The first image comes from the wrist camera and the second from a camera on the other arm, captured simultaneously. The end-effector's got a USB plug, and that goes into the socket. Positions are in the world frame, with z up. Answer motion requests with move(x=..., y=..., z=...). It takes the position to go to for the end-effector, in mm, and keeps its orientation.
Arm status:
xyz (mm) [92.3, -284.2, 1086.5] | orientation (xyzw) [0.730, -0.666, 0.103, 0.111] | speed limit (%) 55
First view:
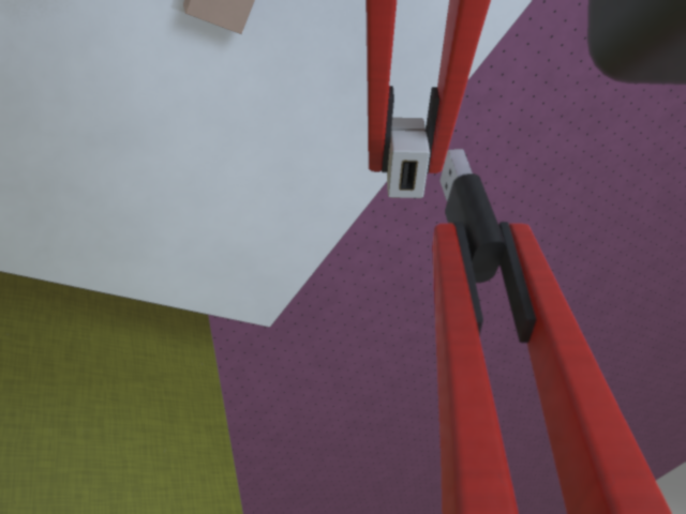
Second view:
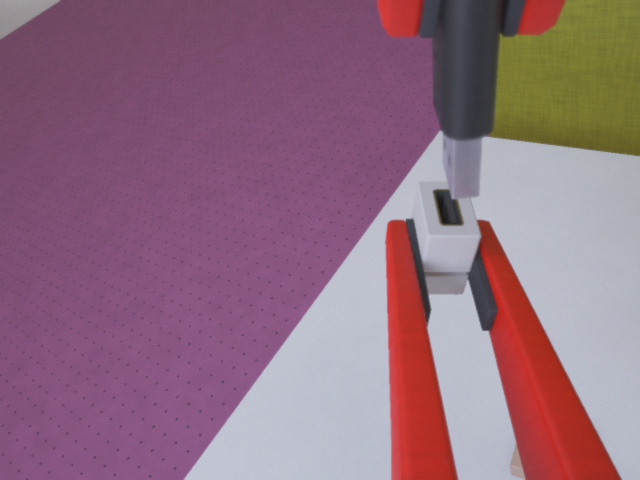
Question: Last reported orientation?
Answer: [0.730, -0.666, 0.103, 0.111]
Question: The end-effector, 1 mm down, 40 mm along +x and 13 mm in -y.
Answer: move(x=132.3, y=-297.2, z=1085.5)
